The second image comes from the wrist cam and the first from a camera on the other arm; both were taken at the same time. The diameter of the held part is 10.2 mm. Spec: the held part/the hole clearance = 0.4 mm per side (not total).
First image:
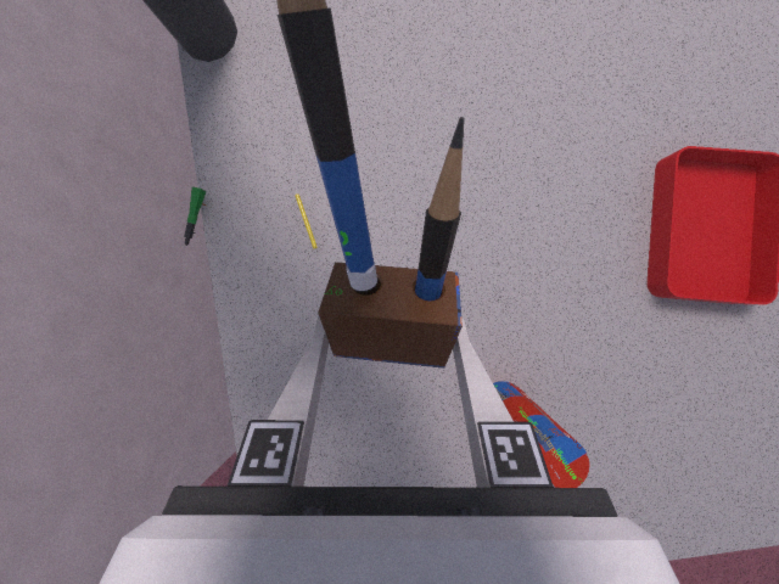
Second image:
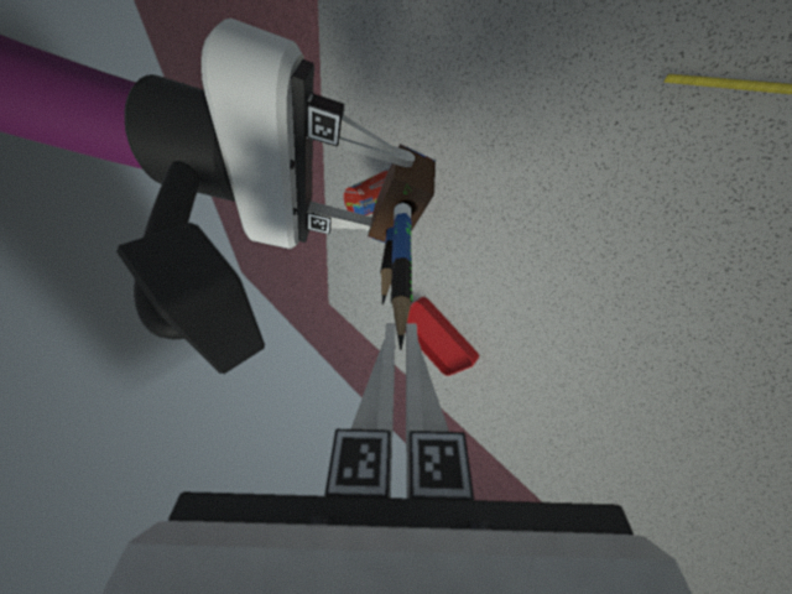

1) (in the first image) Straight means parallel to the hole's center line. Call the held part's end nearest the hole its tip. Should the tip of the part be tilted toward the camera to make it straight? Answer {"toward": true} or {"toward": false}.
{"toward": false}

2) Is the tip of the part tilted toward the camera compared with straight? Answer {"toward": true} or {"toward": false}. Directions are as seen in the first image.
{"toward": true}

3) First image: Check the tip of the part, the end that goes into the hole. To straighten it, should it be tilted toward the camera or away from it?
Away from it

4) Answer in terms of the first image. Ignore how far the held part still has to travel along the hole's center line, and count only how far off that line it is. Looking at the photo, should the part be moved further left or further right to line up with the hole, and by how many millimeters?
Further right, 1.0 mm

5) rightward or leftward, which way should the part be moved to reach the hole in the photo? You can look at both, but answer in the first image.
rightward

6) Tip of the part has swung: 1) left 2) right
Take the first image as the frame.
2

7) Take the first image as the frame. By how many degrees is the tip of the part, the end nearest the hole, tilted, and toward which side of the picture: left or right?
5° to the right

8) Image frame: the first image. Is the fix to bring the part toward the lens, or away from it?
Away from the lens, 3.1 mm.

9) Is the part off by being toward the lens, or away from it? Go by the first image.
Toward the lens, 3.1 mm.
